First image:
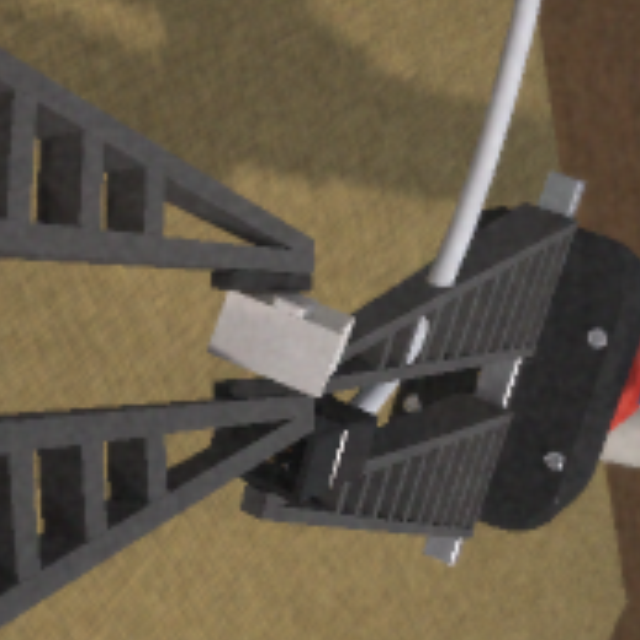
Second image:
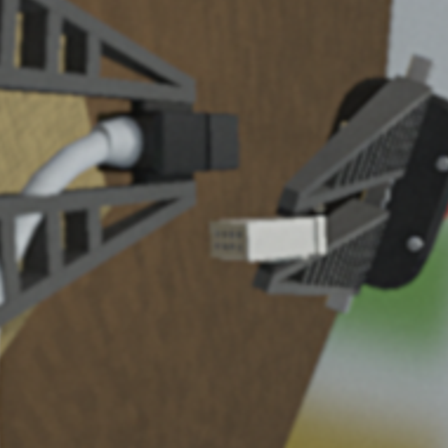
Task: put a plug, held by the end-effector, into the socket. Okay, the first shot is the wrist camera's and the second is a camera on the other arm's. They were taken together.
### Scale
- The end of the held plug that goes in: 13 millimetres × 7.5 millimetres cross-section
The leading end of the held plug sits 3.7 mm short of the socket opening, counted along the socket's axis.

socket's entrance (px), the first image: (260, 449)
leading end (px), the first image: (302, 325)
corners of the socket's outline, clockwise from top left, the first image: (228, 405), (307, 441), (293, 493), (214, 457)
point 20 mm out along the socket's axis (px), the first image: (185, 472)
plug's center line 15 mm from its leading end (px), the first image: (282, 337)
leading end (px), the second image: (228, 240)
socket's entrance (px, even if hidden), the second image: (205, 142)
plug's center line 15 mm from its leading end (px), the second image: (282, 236)
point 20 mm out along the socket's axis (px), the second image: (257, 141)
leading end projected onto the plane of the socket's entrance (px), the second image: (218, 242)
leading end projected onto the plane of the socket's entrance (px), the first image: (314, 324)
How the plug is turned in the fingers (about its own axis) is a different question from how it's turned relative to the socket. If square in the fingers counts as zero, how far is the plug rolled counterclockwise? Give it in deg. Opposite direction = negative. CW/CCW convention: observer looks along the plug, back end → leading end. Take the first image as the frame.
-22
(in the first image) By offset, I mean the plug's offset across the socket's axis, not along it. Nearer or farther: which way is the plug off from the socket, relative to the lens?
Nearer
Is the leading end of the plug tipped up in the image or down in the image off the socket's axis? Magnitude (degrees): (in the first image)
7° up
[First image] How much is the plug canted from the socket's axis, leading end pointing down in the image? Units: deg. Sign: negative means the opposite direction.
-7
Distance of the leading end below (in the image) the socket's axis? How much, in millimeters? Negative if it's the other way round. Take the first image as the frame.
-15.8
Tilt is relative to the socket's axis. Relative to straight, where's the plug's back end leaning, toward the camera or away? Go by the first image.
It's leaning toward the camera.
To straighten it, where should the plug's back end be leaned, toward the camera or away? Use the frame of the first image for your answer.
It should be leaned away from the camera.
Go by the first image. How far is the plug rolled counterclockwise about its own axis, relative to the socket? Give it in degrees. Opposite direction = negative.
-3
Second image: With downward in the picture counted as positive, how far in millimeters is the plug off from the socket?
+20.3 mm
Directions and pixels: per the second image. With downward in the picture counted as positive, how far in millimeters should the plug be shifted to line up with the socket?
-20.3 mm
